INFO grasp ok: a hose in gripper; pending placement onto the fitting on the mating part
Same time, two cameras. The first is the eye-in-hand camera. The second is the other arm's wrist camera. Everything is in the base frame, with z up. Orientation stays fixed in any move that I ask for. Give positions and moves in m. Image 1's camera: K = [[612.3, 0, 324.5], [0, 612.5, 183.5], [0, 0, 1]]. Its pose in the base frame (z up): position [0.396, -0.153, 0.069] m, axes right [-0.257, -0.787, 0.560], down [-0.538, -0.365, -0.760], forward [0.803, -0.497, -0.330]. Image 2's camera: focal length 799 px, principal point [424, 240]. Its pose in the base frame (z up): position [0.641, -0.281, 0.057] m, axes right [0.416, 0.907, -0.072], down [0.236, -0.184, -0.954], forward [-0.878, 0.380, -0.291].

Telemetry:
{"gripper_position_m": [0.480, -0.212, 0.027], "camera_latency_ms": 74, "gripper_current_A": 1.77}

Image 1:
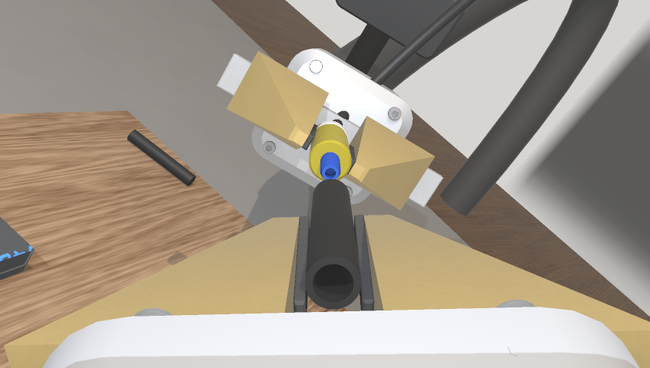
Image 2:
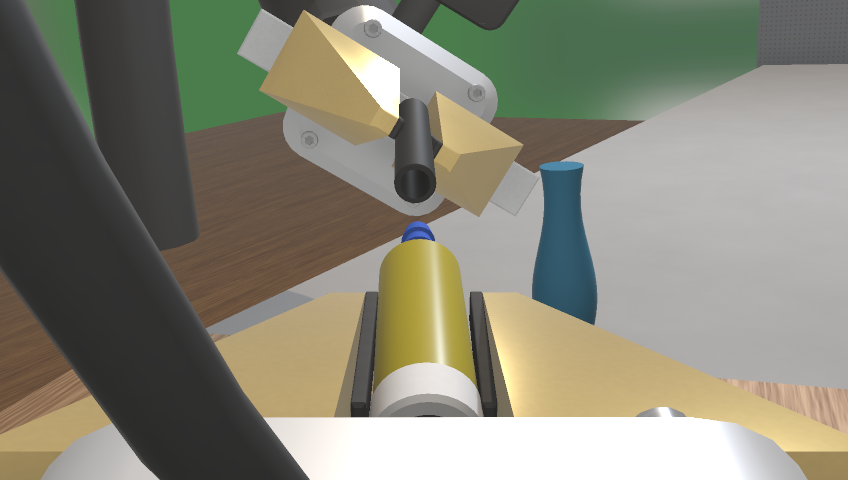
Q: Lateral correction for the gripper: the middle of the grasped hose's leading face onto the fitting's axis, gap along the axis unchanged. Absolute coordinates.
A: [0.480, -0.212, 0.027]

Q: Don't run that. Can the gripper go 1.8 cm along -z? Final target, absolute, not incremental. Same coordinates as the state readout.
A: [0.480, -0.212, 0.009]
